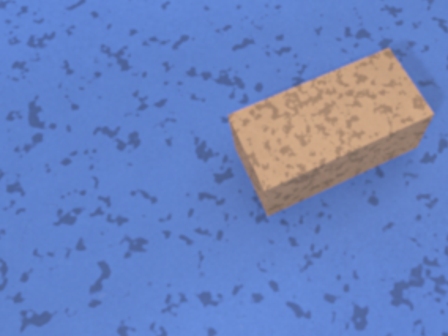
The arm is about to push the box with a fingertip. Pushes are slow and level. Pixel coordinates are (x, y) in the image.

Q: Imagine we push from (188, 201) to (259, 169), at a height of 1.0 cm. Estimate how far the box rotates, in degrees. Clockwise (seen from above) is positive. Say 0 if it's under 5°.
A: 0
